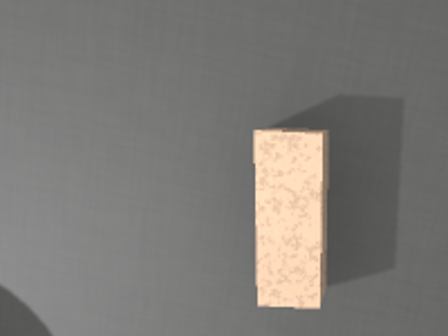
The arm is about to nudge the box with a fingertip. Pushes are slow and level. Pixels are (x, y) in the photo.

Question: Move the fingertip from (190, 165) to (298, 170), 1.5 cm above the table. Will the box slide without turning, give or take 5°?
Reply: No
